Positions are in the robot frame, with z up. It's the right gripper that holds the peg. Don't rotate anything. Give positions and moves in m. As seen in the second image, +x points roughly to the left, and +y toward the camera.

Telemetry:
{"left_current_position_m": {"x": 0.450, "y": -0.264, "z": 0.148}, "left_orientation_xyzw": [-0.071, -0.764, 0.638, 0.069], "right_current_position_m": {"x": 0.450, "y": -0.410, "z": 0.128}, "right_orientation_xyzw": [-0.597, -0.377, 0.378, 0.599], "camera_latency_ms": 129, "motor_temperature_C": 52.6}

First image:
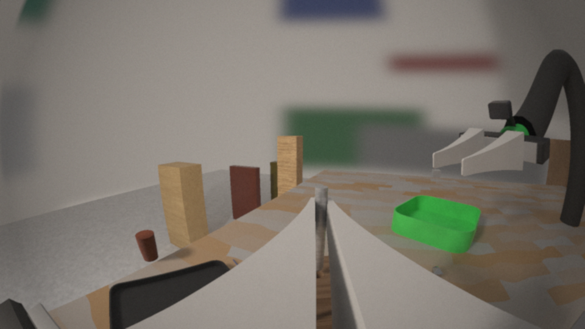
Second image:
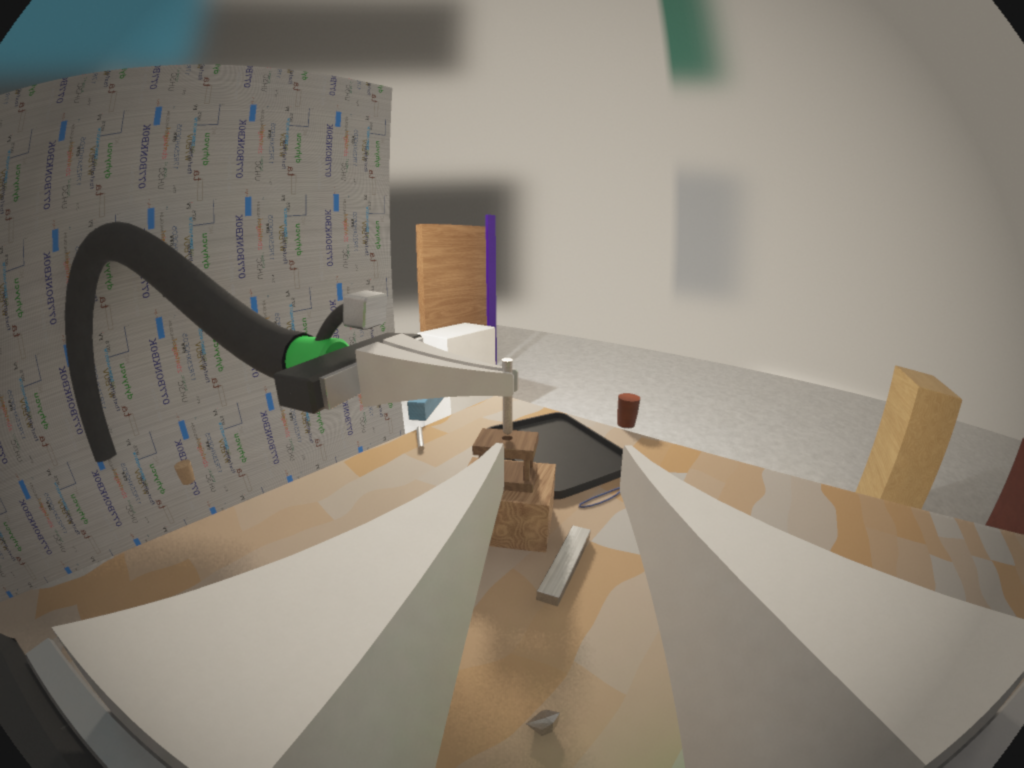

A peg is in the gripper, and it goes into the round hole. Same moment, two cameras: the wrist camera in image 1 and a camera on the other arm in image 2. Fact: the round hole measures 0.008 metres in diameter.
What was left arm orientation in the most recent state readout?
[-0.071, -0.764, 0.638, 0.069]
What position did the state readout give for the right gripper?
{"x": 0.450, "y": -0.410, "z": 0.128}
